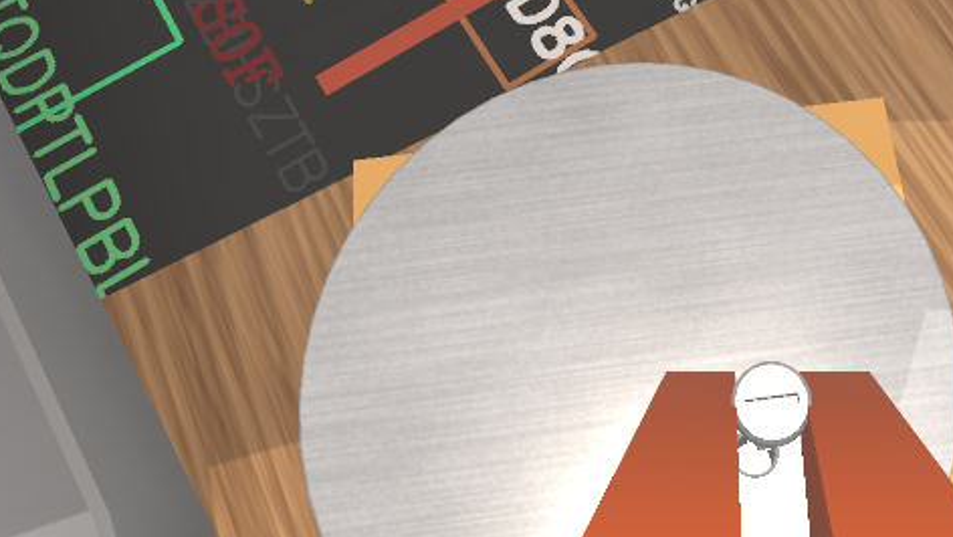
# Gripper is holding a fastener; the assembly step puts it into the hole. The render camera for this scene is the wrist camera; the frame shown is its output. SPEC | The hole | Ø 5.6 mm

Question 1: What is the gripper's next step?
It's lined up and straight, so slide it straight in.
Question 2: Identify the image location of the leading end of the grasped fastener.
(762, 433)
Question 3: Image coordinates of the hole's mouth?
(754, 452)
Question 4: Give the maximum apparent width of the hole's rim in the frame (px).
43 px
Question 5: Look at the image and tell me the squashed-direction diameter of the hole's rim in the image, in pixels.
40 px
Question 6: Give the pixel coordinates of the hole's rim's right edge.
(775, 452)
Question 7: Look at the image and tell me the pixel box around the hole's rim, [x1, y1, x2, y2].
[734, 431, 775, 474]
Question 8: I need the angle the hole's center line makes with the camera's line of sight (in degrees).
5°
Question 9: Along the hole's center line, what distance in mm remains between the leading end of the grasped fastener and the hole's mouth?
Unclear from nearly end-on: about 21 to 38 mm. A look from the side would help.
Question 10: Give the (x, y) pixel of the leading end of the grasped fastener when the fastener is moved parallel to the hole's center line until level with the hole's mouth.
(755, 455)
